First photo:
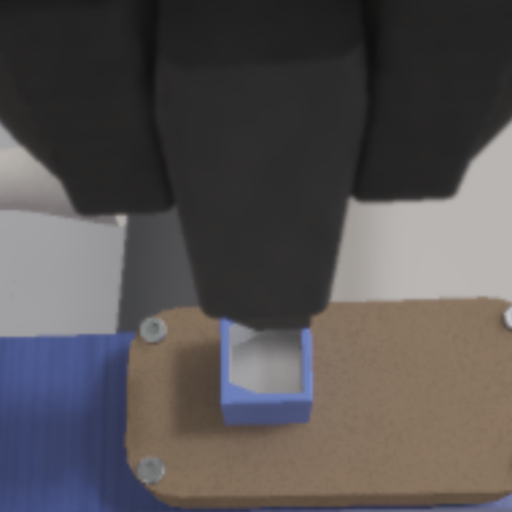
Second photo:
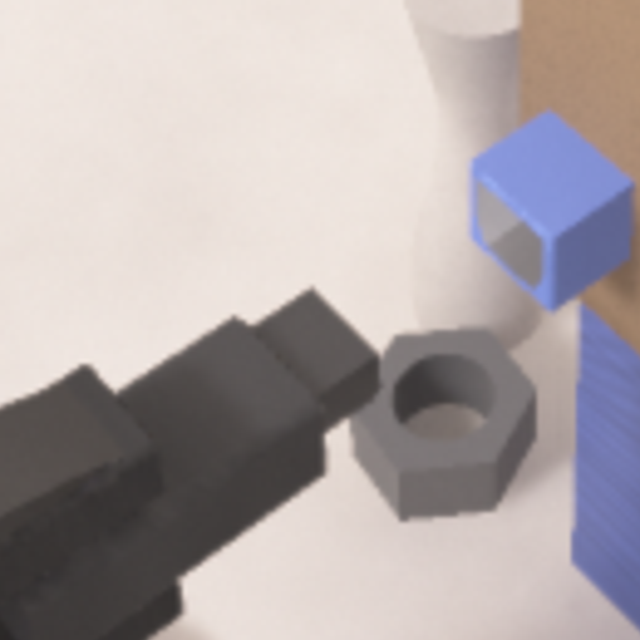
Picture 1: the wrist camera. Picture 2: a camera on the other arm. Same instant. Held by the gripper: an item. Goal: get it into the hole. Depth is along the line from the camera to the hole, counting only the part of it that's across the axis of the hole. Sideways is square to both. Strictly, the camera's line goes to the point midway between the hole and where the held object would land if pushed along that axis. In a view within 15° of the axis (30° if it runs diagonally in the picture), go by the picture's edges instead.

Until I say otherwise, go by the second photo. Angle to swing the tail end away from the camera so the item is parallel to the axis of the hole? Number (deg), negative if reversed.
0
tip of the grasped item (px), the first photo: [263, 283]
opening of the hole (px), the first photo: [265, 353]
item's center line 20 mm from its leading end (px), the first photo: [262, 206]
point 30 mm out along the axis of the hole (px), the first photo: [263, 277]
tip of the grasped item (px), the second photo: [348, 348]
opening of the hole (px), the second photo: [509, 238]
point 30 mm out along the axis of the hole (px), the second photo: [337, 355]
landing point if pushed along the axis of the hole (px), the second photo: [509, 238]
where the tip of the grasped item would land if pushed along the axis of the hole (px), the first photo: [265, 353]
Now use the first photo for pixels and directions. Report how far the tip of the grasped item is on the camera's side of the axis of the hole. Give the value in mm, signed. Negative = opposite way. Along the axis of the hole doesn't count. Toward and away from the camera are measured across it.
0.0
